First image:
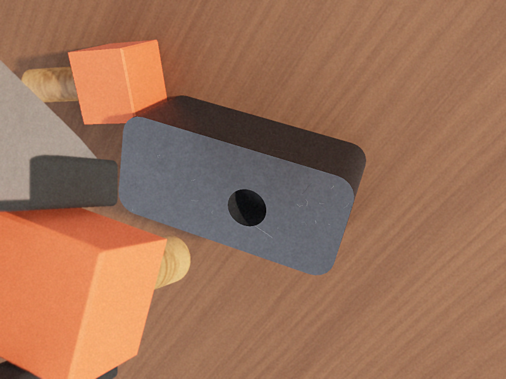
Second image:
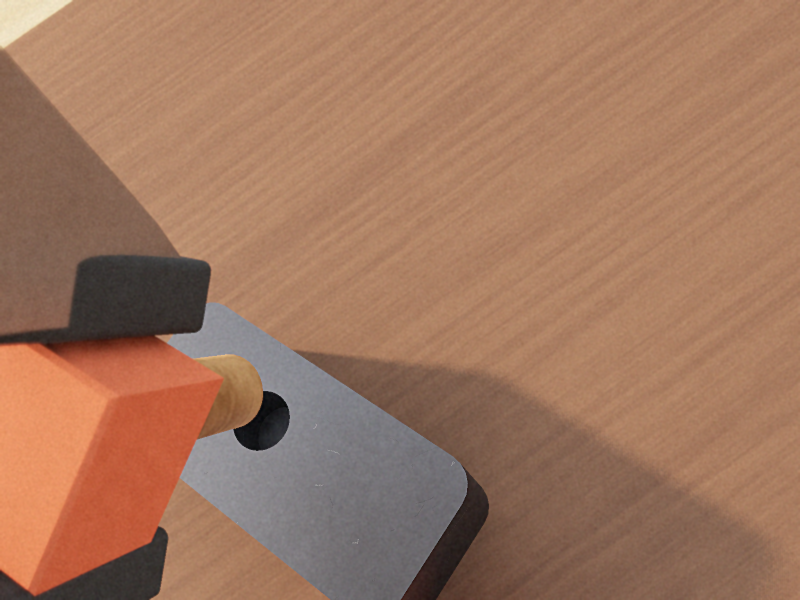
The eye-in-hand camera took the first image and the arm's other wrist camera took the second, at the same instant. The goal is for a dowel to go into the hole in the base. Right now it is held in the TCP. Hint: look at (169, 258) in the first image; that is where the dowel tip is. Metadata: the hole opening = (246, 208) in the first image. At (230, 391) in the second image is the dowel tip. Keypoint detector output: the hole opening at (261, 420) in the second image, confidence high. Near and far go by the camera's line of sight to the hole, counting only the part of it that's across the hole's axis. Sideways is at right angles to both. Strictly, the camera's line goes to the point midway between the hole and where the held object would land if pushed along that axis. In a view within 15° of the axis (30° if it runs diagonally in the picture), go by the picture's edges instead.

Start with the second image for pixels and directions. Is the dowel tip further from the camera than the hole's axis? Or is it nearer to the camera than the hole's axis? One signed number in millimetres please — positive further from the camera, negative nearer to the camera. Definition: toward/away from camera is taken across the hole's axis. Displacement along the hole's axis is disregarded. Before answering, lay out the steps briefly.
The second image: leading end at (230, 391), hole at (261, 420)
The first image: leading end at (169, 258), hole at (246, 208)
Let g be the gap along the axis, d the offset away from the second image's camera, and s the offset downward in the second image
s ≈ -1.2 mm
In the second image it looks 5.3 mm out along the axis: 0.45 g + 0.89 d + 0.01 s = 5.3
In the first image it looks 17.4 mm out along the axis: 0.52 g - 0.39 d - 0.76 s = 17.4
Solving: g = 26.2 mm, d = -7.3 mm
Answer: -7.3

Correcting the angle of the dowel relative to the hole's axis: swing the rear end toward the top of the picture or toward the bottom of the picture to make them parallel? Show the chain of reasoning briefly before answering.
Leading end at (230, 391)
30 mm back along its center line: (56, 427)
If it were straight, that would be at (93, 306)
The difference has a component of 123.1 px toward the bottom of the picture
At about 11.27 px/mm, that's 123.1 / 11.27 = 10.9 mm
Its rear end leans asin(10.9 / 30) = 21° that way, so its leading end points toward the top of the picture
Answer: Up
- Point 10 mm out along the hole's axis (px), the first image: (232, 226)
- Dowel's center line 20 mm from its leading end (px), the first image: (108, 275)
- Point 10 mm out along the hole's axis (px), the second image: (235, 405)
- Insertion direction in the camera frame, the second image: [0.23, 0.37, 0.90]
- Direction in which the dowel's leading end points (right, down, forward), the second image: [0.32, 0.00, 0.95]
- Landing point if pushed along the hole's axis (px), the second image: (301, 435)
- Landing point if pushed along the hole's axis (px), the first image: (218, 205)

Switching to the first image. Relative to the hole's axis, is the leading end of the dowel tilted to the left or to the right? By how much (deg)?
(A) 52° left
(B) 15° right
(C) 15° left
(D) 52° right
B
